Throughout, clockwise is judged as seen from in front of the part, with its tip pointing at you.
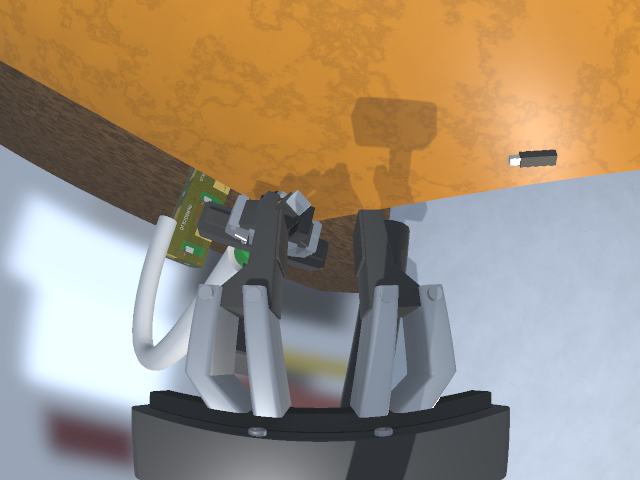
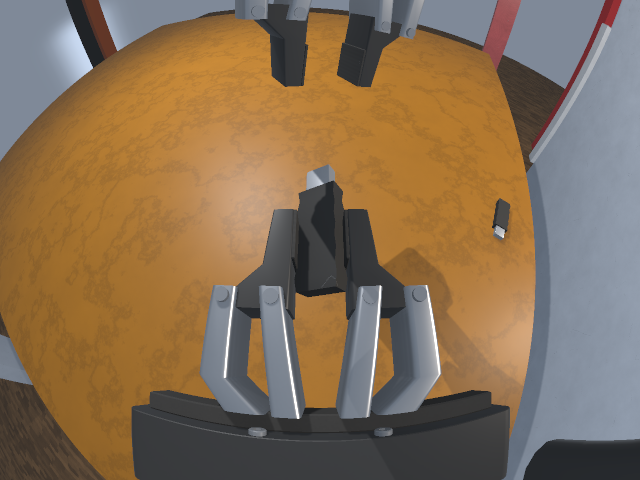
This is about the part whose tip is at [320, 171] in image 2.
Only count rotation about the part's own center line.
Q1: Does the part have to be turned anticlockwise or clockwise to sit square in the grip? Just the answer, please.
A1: anticlockwise
